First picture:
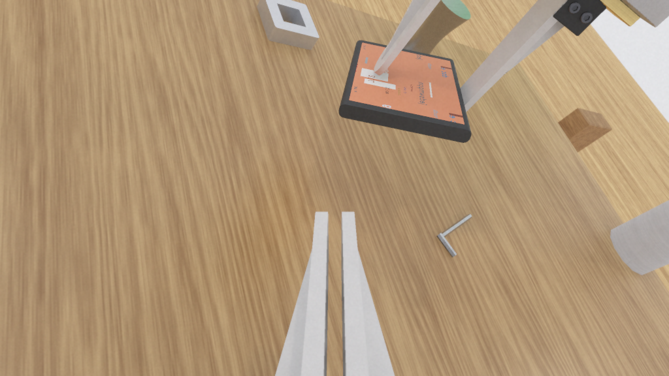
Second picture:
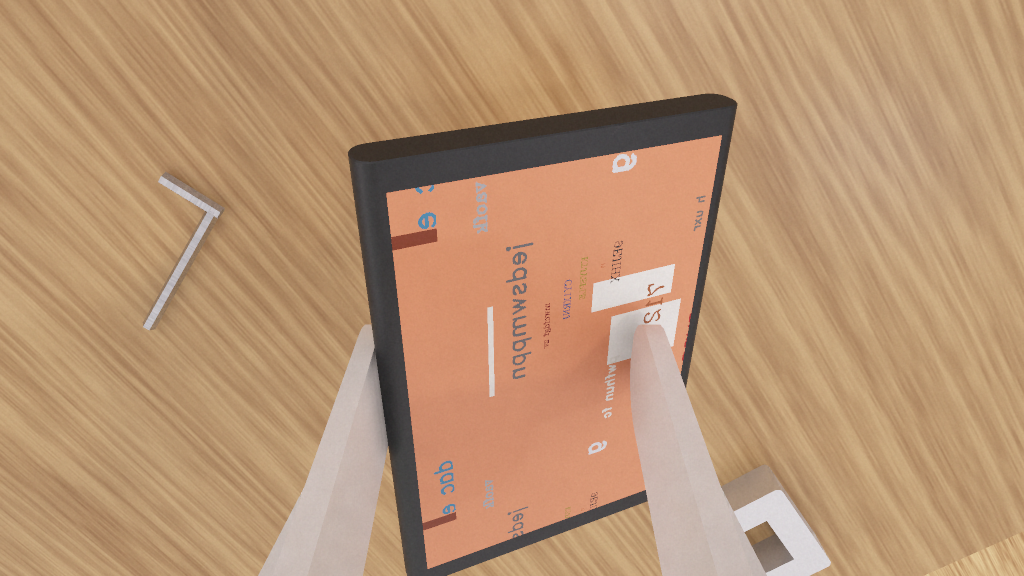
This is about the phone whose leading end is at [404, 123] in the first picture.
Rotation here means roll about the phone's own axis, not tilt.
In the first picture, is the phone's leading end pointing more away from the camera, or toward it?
toward
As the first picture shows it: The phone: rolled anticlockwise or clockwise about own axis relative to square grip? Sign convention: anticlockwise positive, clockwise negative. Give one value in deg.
+23
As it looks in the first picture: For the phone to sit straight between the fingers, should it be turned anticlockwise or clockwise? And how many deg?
clockwise, 23°
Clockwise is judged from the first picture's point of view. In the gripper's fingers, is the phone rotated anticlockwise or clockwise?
anticlockwise
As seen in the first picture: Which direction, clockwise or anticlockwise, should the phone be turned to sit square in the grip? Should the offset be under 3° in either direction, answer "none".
clockwise
